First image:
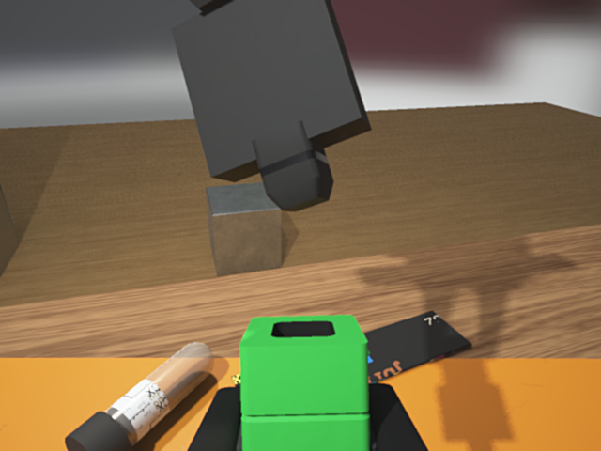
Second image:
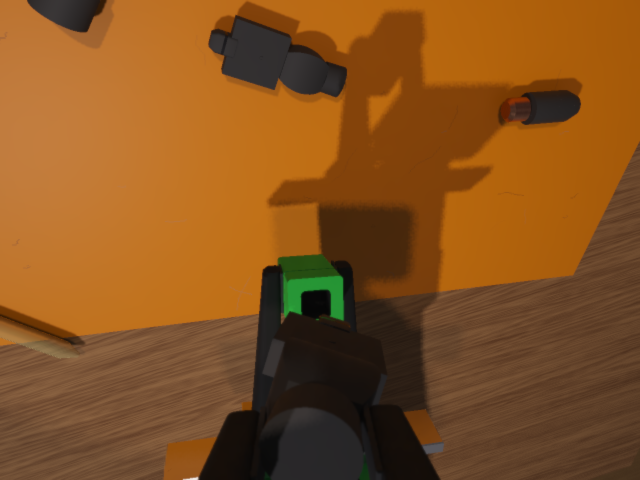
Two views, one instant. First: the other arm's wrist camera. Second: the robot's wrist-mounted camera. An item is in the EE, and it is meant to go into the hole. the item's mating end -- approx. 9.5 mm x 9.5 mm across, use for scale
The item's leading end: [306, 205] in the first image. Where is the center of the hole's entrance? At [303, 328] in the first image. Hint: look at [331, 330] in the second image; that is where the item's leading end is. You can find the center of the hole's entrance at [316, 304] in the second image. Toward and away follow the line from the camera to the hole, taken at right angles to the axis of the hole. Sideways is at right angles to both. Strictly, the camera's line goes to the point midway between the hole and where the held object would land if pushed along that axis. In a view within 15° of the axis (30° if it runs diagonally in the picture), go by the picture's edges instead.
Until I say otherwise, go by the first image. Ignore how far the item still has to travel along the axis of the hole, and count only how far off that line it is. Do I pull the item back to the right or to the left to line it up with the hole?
left
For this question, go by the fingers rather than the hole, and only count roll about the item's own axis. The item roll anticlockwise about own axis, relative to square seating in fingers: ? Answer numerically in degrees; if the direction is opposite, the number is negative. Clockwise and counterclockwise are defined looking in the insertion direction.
-19
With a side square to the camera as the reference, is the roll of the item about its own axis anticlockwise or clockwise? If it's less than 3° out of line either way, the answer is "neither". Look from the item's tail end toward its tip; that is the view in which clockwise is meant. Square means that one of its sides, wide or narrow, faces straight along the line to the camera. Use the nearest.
clockwise
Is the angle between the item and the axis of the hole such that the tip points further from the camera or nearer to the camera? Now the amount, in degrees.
nearer, 8°
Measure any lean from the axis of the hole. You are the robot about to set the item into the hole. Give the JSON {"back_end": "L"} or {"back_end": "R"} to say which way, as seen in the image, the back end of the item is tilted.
{"back_end": "L"}
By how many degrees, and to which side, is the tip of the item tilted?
15° to the right
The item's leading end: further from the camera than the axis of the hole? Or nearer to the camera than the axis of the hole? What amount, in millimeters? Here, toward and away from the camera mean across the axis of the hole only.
nearer, 1.3 mm
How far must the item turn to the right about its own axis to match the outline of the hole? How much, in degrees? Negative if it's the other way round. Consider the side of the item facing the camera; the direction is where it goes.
19
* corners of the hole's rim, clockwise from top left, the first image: [274, 321], [332, 320], [336, 336], [270, 338]
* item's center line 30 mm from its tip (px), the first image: [257, 37]
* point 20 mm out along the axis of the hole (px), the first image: [300, 207]
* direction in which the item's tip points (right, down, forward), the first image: [0.28, 0.95, -0.12]
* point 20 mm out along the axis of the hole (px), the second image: [328, 326]
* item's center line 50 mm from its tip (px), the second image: [319, 401]
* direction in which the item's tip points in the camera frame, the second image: [0.08, -0.06, 1.00]
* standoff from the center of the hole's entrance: 20.3 mm
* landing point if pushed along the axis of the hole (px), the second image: [319, 308]
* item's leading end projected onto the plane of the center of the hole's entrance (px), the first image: [309, 330]
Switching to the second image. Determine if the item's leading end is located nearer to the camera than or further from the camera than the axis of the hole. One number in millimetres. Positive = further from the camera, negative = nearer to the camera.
1.6
